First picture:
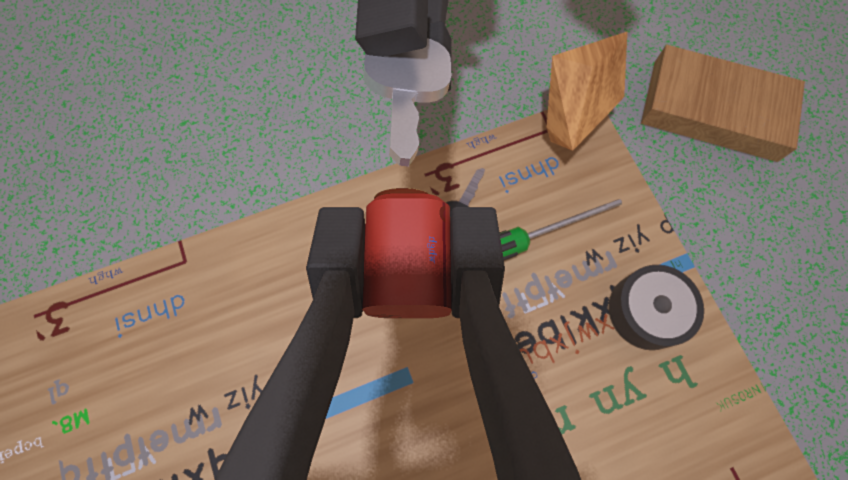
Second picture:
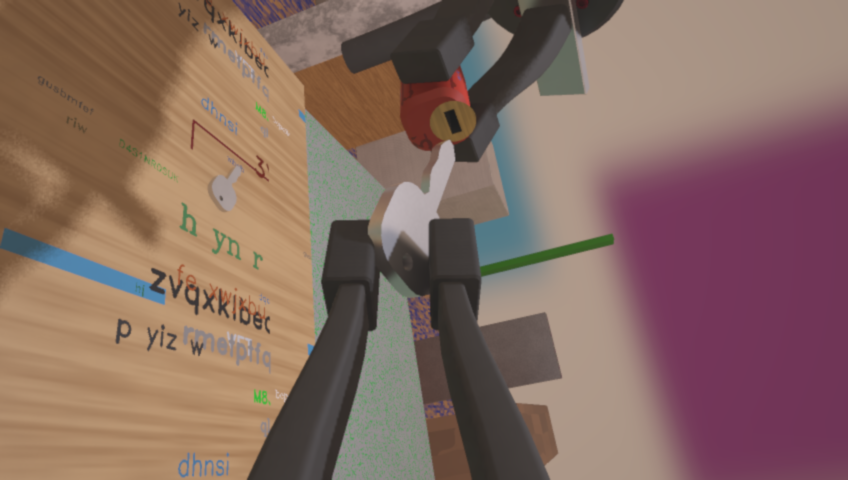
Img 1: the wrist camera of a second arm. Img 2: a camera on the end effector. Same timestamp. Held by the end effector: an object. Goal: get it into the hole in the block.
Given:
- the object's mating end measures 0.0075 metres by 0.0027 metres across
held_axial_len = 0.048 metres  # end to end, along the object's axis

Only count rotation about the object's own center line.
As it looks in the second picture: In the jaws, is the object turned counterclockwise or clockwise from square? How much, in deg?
30° counterclockwise

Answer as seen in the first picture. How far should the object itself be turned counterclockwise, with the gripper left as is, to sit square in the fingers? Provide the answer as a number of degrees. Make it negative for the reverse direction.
30
